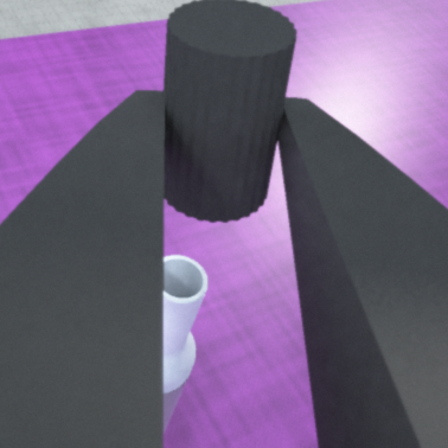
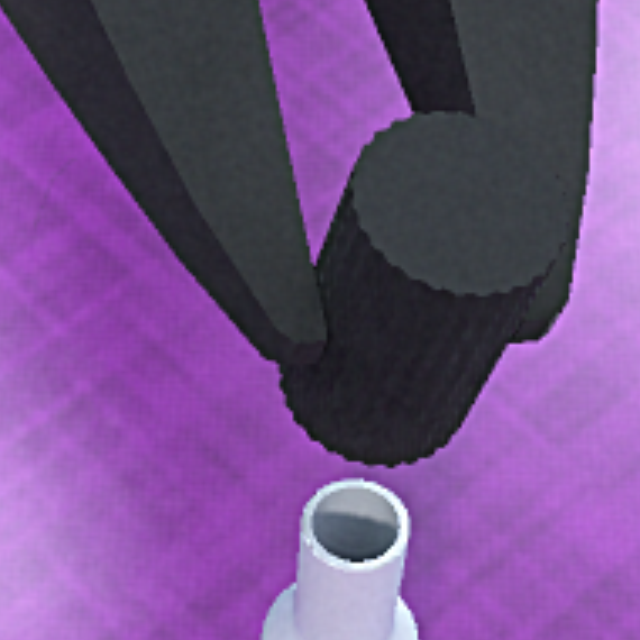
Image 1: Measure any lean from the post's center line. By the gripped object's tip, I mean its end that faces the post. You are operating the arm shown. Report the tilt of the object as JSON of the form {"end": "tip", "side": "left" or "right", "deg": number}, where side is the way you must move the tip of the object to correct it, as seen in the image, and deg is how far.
{"end": "tip", "side": "left", "deg": 10}
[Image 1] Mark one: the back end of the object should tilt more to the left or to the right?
right
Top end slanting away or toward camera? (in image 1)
away
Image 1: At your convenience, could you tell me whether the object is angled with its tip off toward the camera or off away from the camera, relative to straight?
Toward
